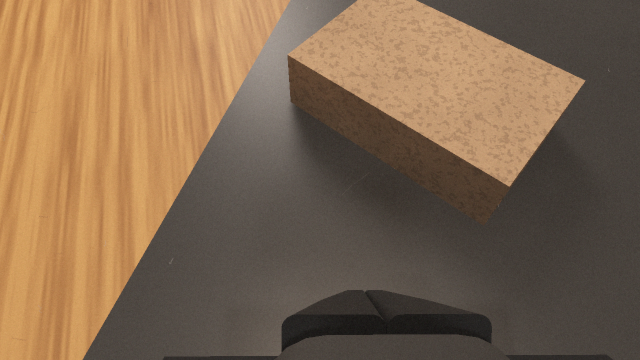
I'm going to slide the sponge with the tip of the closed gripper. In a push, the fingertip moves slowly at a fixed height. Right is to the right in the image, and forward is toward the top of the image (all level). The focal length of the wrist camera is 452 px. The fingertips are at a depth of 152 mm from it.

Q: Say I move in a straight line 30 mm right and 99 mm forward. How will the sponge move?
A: It slides along with almost no turn.

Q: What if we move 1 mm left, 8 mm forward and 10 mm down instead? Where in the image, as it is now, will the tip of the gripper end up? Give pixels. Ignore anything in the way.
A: (358, 300)

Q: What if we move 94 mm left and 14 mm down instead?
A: (101, 325)
